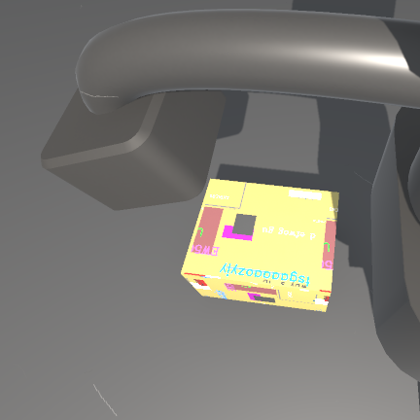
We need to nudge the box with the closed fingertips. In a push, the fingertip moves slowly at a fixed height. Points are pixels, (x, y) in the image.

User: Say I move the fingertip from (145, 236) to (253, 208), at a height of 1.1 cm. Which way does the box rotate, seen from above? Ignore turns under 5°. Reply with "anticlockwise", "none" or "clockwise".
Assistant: clockwise
